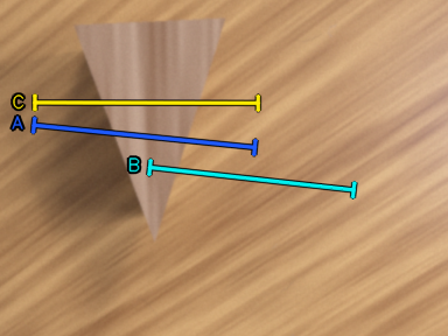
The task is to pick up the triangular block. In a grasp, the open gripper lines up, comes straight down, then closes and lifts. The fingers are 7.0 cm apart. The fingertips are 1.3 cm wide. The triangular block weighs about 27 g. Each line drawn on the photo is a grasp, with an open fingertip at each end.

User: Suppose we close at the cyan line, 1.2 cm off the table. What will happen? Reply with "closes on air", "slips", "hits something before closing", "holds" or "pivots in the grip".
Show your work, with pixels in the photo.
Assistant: Open fingertips: (149, 167) and (353, 190)
Way in: a finger hits the triangular block at (144, 194).
Answer: hits something before closing
